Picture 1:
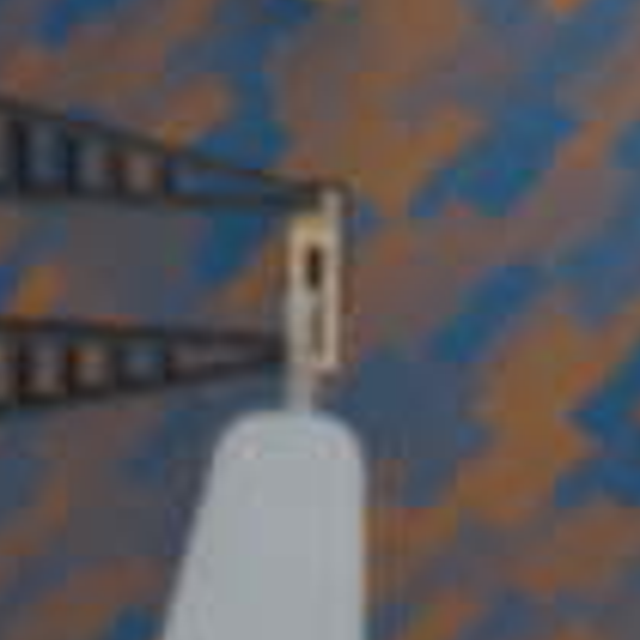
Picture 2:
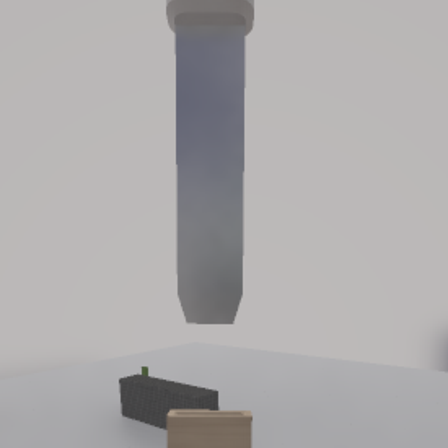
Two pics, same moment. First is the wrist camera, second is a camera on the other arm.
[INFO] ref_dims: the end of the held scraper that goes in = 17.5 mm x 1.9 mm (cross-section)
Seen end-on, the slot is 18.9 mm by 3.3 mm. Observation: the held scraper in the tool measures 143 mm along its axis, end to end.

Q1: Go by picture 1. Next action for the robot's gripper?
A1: It's lined up and straight, so slide it straight in.
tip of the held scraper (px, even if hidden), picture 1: (309, 336)
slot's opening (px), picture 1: (313, 300)
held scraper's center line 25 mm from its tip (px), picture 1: (303, 381)
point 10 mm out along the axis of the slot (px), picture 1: (312, 314)
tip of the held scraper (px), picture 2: (210, 323)
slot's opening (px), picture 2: (210, 413)
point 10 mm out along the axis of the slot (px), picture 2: (210, 377)
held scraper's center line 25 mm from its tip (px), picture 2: (210, 228)
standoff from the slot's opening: 25 mm
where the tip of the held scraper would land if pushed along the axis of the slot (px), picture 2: (210, 413)
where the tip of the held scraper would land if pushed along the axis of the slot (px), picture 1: (313, 300)
